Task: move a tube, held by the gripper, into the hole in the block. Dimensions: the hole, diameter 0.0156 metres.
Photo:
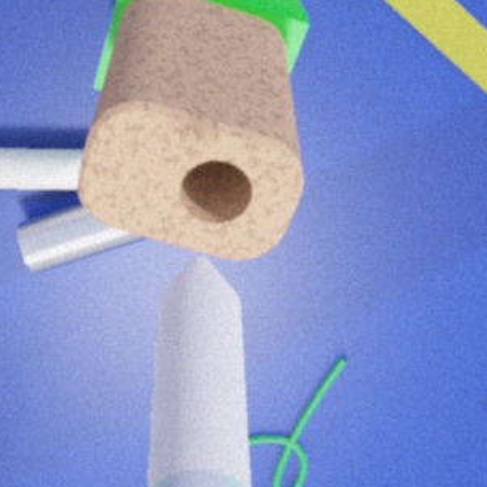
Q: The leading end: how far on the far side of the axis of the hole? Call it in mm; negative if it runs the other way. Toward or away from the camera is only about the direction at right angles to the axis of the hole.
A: 1.5
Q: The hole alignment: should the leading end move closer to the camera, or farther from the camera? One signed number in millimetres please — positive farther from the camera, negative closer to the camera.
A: -1.5
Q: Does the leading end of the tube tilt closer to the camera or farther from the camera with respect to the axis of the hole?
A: Closer
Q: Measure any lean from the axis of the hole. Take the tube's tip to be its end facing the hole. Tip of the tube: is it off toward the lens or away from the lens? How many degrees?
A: Toward the lens, 2.7°
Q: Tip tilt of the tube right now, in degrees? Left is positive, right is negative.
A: +1.5°
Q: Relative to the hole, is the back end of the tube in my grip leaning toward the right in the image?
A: Yes
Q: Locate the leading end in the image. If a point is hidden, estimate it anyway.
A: (199, 263)
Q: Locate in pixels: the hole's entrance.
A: (216, 192)
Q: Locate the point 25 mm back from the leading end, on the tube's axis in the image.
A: (199, 351)
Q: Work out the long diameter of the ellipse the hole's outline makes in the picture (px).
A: 73
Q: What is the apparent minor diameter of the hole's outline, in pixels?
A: 63
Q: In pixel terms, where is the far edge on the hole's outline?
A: (214, 223)
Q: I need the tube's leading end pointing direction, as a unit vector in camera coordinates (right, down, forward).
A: [-0.01, -0.60, 0.80]
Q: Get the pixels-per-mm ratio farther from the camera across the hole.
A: 4.1
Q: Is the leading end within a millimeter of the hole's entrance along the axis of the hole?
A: No
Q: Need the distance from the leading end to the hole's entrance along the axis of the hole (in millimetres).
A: 24.9
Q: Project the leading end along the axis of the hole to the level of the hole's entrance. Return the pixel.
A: (202, 198)
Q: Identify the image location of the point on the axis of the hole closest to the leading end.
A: (214, 257)
